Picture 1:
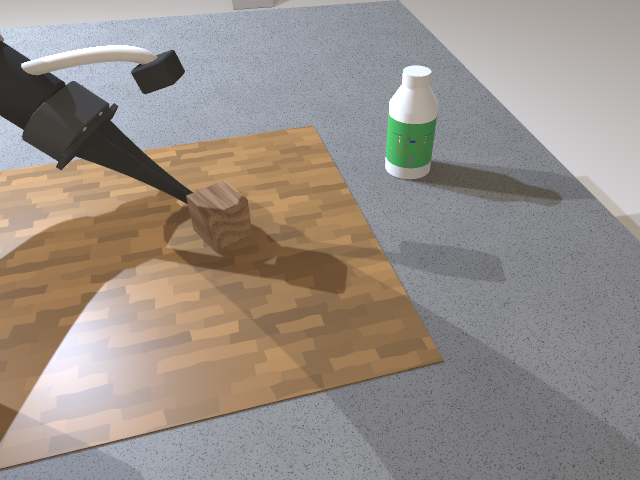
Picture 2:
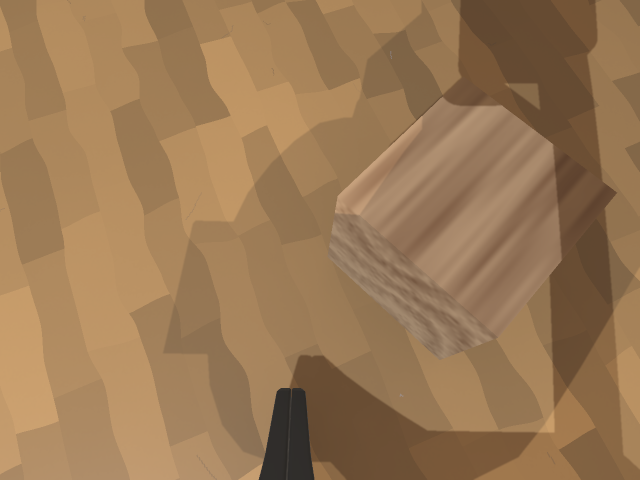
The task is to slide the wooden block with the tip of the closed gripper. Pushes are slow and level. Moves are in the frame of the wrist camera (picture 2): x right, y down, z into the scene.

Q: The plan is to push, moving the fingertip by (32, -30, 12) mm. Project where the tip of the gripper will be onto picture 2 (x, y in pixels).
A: (405, 283)

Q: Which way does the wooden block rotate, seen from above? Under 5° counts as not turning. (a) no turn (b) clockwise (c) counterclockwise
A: a
